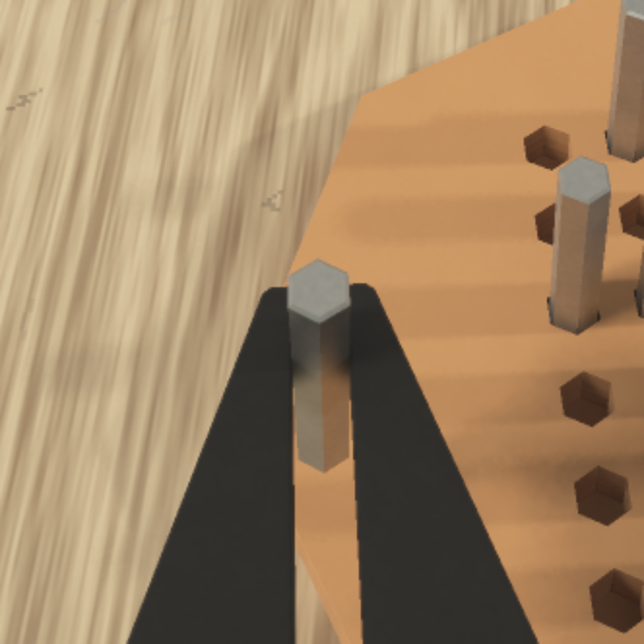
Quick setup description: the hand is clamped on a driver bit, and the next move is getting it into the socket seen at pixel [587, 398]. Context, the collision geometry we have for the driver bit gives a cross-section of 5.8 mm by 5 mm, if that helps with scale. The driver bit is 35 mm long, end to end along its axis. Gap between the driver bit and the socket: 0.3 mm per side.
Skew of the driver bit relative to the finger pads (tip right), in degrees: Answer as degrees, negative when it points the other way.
0.0

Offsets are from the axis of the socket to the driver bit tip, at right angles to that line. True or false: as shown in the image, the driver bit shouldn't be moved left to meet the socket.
True

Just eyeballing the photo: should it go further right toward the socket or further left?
It should go further right.

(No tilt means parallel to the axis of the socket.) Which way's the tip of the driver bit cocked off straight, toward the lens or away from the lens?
Away

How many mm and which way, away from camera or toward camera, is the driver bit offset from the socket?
11.2 mm toward the camera.

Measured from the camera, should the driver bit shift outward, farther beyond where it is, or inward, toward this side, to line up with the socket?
Outward

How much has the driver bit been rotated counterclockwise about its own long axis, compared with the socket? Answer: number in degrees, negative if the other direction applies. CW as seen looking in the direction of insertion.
-1.1

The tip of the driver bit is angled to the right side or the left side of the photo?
It is angled to the left side.

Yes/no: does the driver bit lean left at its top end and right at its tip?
no

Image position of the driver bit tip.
(323, 445)

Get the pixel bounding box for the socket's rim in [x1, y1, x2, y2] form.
[560, 372, 615, 425]

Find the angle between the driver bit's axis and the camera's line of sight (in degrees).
20.7°

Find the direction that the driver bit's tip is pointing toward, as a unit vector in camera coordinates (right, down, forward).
[-0.03, 0.60, 0.80]

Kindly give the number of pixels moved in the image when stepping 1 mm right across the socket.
9.2

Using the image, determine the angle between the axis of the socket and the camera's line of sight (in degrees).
24.8°

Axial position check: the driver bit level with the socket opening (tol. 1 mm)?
No

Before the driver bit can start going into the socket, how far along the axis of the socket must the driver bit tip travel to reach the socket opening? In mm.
15.2 mm

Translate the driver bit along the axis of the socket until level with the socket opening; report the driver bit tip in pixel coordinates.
(334, 505)
